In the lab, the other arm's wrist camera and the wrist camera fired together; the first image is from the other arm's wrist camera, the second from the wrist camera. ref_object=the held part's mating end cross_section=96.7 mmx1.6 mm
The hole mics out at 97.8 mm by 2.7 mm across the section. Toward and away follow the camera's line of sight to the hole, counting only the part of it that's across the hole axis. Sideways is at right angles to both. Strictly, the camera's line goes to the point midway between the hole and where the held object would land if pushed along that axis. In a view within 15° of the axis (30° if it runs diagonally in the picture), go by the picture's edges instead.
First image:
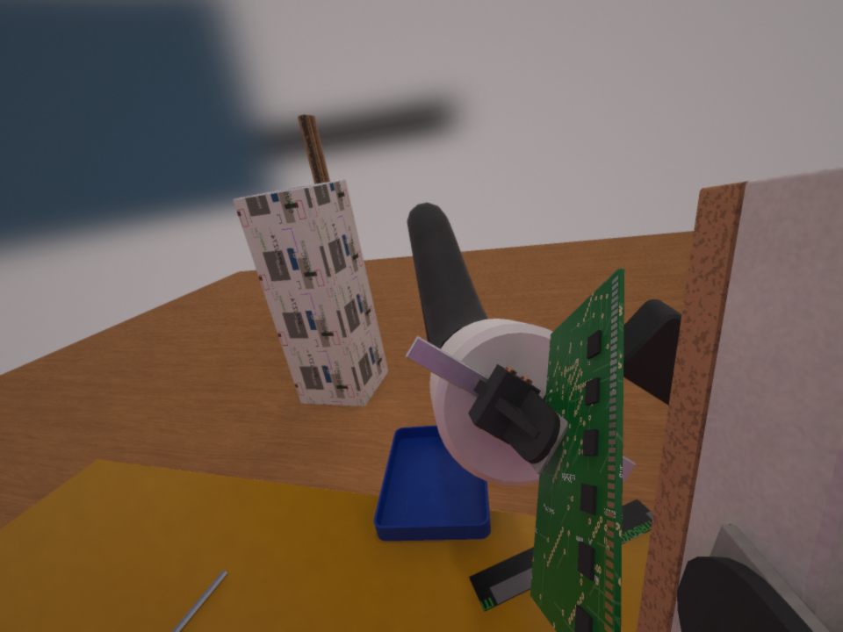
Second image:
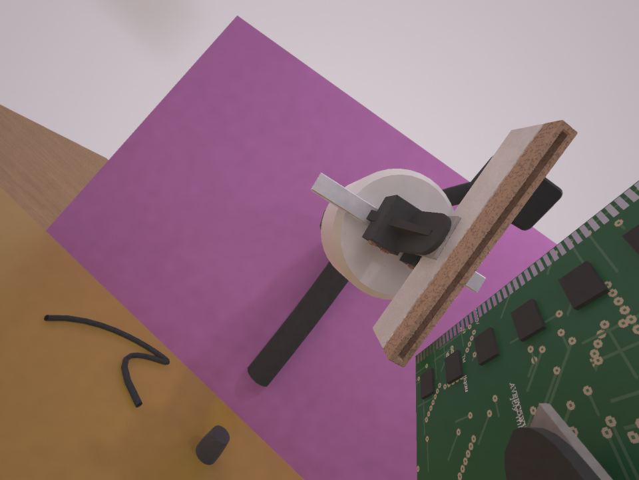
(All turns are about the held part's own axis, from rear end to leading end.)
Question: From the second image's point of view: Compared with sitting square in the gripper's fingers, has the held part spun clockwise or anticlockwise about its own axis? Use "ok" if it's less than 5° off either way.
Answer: Clockwise

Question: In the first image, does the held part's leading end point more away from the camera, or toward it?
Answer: Toward

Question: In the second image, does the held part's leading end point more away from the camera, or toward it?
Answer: Away

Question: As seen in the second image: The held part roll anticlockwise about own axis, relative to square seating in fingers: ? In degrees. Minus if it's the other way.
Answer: -17

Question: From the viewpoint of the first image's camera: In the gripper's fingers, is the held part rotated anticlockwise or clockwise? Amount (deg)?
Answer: Anticlockwise, 17°
